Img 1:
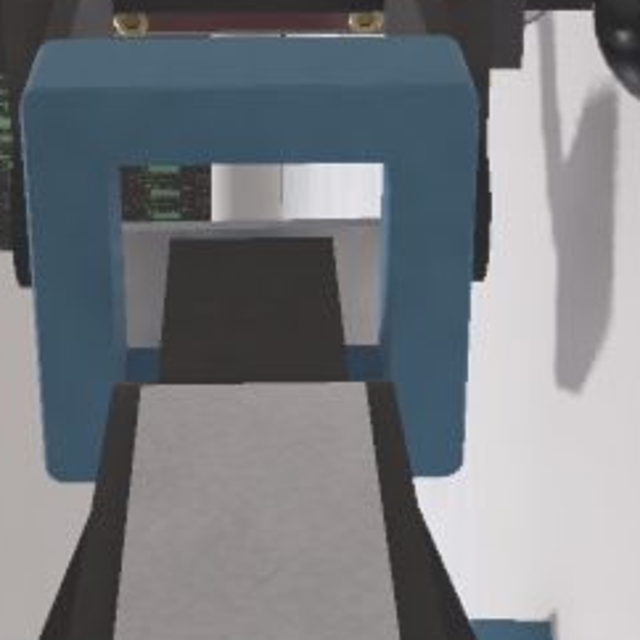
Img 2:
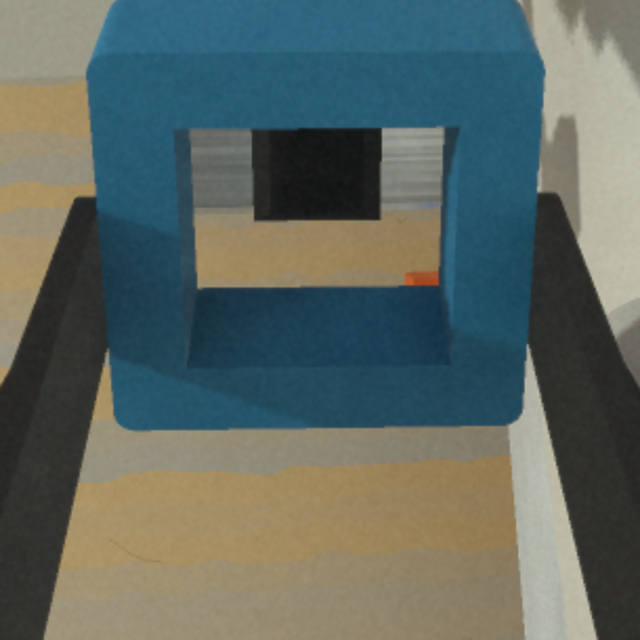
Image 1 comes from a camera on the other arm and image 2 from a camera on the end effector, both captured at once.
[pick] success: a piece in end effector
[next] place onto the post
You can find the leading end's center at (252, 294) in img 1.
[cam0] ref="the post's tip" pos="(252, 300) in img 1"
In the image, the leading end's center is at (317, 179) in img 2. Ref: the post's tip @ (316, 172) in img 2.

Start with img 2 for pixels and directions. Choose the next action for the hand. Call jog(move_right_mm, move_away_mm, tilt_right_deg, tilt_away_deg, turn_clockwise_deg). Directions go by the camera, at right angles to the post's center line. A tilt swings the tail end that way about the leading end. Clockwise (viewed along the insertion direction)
jog(-0.1, 1.9, 0, 0, 0)
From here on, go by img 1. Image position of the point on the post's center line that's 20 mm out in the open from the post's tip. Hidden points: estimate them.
(251, 210)
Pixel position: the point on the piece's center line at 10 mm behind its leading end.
(252, 248)
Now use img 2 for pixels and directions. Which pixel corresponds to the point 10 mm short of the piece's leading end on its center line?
(317, 230)
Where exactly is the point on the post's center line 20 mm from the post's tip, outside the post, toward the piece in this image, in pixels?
(317, 275)
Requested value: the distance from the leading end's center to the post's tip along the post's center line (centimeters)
0.5
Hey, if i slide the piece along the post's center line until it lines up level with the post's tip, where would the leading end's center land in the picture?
(317, 155)
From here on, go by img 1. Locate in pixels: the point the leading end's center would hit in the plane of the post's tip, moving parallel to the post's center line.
(253, 320)
